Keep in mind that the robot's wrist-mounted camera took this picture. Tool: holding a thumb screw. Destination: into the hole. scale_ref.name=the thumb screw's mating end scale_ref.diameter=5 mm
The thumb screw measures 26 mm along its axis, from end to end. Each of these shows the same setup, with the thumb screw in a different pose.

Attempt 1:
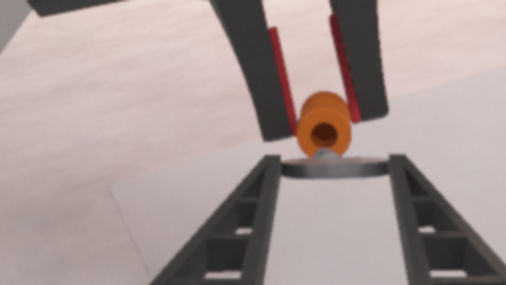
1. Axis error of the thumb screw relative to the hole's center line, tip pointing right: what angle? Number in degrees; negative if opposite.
-7
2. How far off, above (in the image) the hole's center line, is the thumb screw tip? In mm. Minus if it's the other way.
-2
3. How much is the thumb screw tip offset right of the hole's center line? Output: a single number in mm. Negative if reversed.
0
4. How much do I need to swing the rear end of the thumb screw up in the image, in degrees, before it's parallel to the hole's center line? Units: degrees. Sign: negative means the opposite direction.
-9
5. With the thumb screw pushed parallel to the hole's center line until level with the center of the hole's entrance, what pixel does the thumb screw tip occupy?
(324, 145)

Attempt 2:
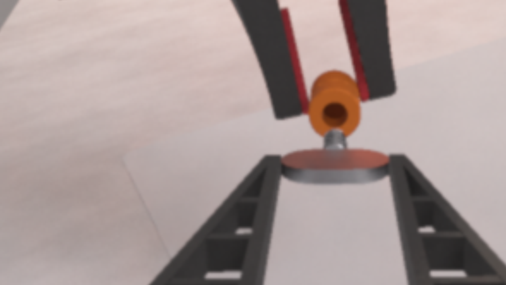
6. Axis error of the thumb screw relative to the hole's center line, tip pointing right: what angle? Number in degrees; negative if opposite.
0
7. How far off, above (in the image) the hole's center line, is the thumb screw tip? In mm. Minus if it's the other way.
0
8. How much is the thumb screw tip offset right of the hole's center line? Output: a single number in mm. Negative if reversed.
0
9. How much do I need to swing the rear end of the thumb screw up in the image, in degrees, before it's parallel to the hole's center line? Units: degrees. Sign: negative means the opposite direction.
0
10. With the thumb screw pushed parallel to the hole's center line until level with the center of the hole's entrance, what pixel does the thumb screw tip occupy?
(334, 114)

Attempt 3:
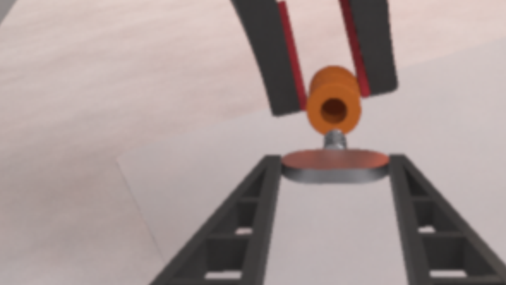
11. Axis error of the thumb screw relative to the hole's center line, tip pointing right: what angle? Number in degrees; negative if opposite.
0
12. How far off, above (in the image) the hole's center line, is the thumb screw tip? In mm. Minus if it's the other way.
-3
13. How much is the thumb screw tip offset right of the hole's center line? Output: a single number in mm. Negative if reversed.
0
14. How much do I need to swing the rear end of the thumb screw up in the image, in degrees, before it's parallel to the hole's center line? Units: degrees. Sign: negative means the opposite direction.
0
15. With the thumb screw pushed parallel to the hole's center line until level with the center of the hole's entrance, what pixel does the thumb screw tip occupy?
(334, 125)

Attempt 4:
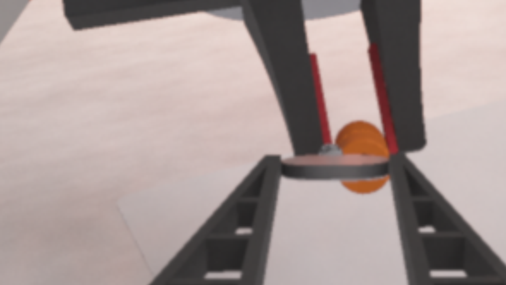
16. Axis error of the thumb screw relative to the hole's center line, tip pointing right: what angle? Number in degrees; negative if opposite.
-2
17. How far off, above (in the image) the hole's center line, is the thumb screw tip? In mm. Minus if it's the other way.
5
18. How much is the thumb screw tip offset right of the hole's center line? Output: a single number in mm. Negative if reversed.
-7
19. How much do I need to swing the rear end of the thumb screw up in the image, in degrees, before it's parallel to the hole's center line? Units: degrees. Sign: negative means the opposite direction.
-6
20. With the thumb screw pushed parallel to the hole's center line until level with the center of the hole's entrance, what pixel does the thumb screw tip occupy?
(330, 146)

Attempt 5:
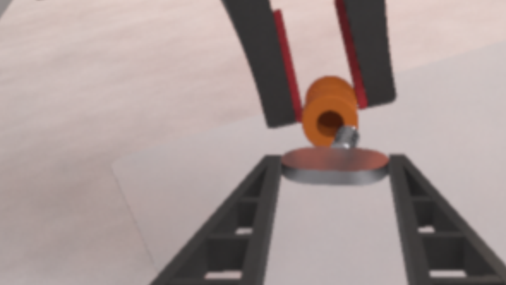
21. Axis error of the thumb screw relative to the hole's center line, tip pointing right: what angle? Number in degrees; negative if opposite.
9
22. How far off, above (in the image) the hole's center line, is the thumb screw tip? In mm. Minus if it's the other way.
-1
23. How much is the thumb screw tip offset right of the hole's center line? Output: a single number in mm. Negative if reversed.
4
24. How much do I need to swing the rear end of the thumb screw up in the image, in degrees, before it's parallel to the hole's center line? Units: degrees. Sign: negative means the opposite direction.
2
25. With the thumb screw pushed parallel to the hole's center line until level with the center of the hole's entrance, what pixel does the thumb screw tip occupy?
(348, 127)

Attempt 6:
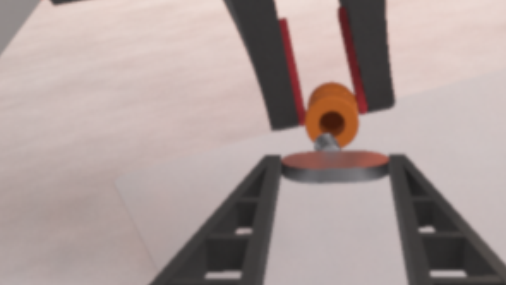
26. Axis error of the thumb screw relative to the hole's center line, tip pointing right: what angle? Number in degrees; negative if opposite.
-6
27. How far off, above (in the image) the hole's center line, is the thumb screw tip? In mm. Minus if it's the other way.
-1
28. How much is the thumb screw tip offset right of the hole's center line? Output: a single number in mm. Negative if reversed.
-1
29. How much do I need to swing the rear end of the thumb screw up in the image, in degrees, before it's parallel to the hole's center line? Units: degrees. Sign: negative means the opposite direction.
0
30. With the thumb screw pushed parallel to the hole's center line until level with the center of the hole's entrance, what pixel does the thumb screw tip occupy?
(325, 128)

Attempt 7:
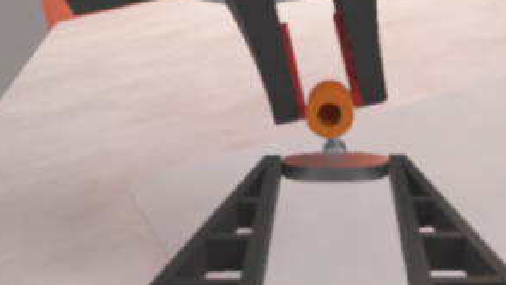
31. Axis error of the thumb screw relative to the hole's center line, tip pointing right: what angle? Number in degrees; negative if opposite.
0
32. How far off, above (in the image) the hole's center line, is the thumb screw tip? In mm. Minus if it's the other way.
-1
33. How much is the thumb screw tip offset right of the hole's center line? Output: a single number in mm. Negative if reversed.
1
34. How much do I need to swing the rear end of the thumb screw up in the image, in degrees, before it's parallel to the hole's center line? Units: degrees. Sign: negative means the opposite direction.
0
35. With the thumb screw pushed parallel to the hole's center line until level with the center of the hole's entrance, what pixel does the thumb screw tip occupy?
(334, 117)

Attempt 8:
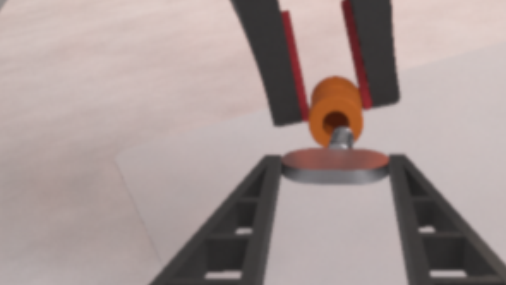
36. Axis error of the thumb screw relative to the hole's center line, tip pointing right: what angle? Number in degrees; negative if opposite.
5
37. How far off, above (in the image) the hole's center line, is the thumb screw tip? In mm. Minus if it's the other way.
0
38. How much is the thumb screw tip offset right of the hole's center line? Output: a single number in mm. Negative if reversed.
1
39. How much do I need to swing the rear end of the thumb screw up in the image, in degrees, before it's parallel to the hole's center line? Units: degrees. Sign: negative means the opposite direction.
1
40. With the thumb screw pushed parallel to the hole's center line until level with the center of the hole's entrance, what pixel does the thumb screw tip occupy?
(342, 123)
